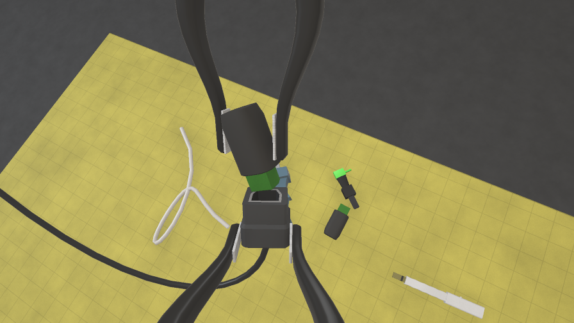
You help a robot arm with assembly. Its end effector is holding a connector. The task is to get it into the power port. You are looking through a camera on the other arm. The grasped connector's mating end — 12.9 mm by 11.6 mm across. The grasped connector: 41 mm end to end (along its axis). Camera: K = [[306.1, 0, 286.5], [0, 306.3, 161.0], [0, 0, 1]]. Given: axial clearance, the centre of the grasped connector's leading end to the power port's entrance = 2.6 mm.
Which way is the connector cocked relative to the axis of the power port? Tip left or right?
Right
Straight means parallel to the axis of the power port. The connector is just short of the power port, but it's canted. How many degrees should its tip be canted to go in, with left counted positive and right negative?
+18.4°
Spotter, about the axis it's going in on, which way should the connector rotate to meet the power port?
Counterclockwise
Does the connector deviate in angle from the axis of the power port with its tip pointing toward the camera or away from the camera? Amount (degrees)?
5.0° toward
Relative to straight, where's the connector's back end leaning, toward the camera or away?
It's leaning away from the camera.
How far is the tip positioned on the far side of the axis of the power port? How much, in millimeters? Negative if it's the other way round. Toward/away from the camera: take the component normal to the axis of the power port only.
5.6
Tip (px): (267, 185)
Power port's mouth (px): (266, 195)
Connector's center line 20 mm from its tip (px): (253, 149)
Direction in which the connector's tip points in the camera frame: [0.32, 0.91, 0.27]
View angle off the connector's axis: 71.3°
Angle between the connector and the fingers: 19.1°
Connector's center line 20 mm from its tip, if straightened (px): (266, 148)
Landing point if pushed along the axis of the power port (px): (267, 190)
